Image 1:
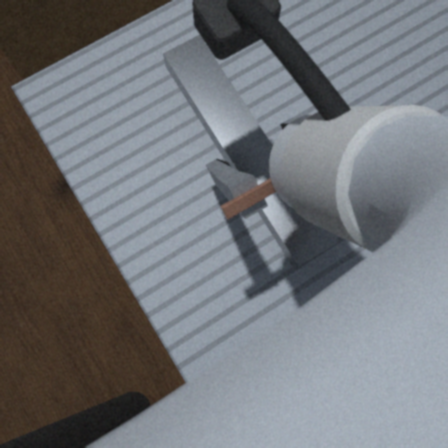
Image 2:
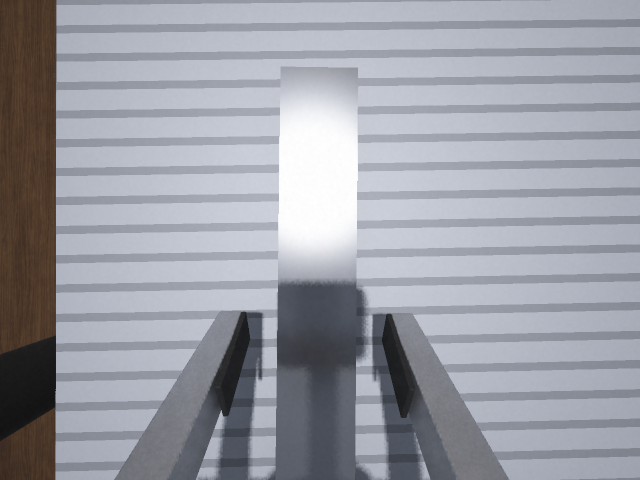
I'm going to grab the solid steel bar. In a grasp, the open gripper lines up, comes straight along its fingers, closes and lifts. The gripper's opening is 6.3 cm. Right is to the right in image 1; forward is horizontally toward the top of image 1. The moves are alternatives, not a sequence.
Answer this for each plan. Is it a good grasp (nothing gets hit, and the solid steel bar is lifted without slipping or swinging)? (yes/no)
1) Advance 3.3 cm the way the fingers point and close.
no
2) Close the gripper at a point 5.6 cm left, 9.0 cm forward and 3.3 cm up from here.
no
